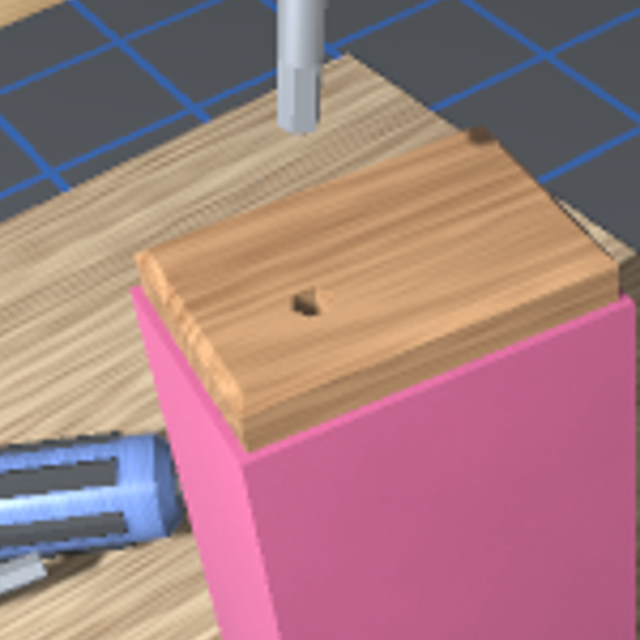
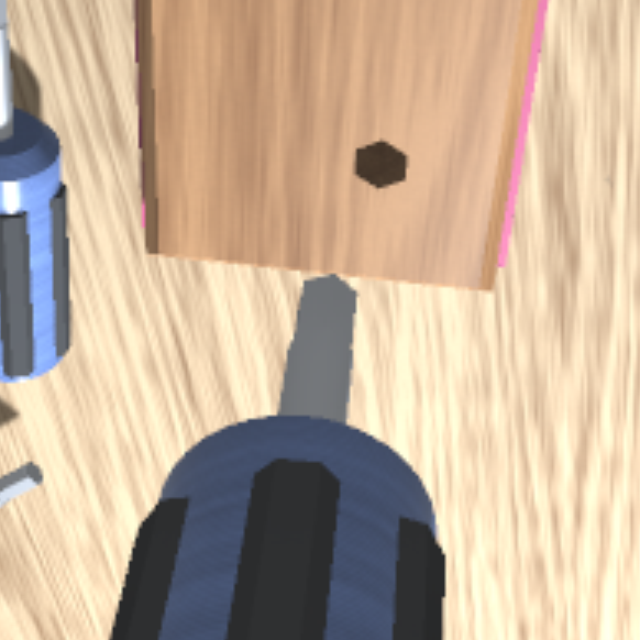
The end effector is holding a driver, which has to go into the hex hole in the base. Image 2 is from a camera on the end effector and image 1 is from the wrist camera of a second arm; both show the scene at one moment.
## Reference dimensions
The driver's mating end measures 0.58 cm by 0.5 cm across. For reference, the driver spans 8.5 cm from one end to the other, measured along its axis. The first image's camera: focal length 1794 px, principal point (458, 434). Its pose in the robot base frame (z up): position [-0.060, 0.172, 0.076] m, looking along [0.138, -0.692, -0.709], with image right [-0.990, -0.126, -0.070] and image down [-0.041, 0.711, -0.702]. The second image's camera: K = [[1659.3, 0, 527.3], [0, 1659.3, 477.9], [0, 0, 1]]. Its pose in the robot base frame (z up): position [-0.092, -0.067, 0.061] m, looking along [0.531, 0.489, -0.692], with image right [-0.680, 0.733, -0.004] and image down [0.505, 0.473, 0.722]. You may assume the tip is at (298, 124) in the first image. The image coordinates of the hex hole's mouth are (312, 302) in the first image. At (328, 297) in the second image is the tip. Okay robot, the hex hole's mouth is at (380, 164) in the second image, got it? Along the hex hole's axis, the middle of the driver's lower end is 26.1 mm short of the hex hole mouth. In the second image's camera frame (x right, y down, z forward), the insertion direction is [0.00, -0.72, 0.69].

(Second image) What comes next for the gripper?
Swing the driver's rear end 9.7° farther from the camera, pivoting on its tip. Turn it 7.8° counterclockwise, as seen from its rear end. Shift the driver 3.5 mm right and 3.1 mm farther from the camera. Then push it straight in.

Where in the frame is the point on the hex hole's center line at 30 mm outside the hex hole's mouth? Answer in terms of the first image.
(281, 121)

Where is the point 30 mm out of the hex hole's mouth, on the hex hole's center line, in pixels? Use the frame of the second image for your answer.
(359, 355)

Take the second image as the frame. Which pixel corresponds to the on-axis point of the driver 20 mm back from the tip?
(312, 419)

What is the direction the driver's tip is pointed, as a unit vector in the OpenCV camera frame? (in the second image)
[-0.03, -0.60, 0.80]

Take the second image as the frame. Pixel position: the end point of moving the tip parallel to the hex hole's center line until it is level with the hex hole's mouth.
(350, 135)

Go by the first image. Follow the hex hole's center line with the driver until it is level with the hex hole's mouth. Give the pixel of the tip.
(323, 280)
